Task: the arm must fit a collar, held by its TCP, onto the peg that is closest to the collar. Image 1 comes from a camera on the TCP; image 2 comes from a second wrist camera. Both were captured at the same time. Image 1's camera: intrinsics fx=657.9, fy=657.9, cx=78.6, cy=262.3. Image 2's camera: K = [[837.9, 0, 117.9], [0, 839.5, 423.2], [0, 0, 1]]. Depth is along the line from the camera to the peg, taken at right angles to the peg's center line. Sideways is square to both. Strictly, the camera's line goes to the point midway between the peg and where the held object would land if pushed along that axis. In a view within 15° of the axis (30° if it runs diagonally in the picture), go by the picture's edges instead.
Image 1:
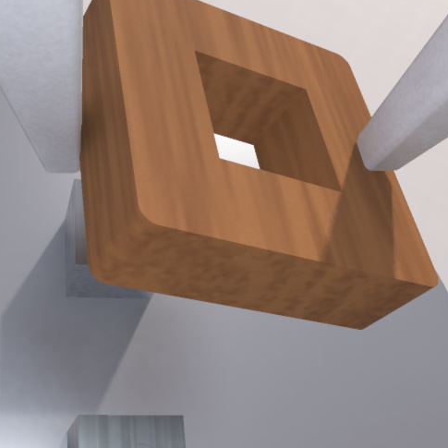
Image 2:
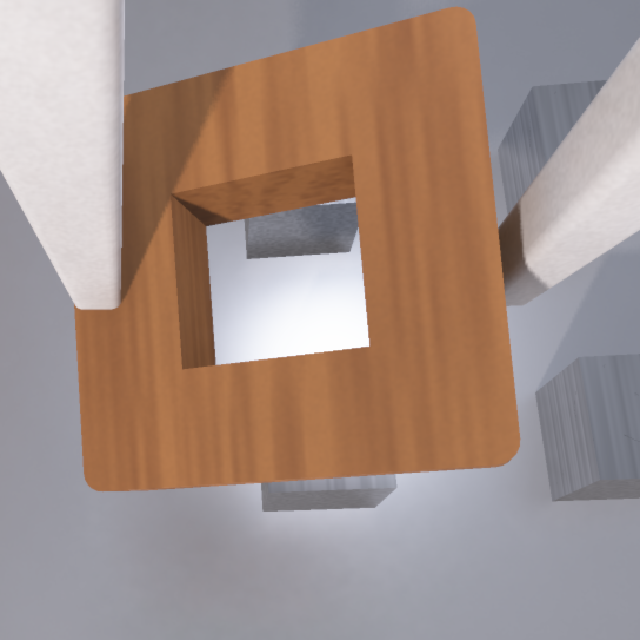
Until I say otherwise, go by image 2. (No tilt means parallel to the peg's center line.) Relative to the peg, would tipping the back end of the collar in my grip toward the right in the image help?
Yes

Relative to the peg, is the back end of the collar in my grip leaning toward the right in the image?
No

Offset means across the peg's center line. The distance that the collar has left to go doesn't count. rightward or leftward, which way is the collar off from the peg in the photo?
leftward

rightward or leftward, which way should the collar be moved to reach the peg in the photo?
rightward

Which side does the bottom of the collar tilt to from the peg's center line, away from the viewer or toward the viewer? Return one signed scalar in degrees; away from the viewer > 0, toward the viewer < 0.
16

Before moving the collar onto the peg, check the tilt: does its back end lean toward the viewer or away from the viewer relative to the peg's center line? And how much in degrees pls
16° toward

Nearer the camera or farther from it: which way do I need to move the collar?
Nearer the camera.

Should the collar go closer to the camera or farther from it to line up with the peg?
Closer
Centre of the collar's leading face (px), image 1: [213, 178]
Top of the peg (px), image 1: [121, 222]
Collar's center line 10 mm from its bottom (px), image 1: [245, 143]
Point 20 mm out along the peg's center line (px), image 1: [138, 182]
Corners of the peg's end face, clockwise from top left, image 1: [74, 178], [164, 183], [171, 267], [75, 264]
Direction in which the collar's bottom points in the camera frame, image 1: [-0.41, 0.51, 0.75]
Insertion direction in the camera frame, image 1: [-0.12, 0.39, 0.91]
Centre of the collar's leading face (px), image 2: [290, 291]
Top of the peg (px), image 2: [327, 429]
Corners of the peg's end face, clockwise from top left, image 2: [260, 373], [384, 367], [397, 487], [268, 492]
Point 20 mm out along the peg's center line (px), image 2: [341, 399]
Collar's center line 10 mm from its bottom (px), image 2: [275, 276]
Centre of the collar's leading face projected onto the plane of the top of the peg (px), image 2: [273, 377]
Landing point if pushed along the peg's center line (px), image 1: [161, 263]

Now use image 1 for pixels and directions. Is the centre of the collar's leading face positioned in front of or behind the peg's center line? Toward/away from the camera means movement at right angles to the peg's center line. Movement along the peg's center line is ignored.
In front

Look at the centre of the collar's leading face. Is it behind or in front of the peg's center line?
In front

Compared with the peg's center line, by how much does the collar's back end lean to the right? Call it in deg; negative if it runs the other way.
11

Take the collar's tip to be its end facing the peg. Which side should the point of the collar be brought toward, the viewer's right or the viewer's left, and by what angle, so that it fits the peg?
The viewer's right, 11°
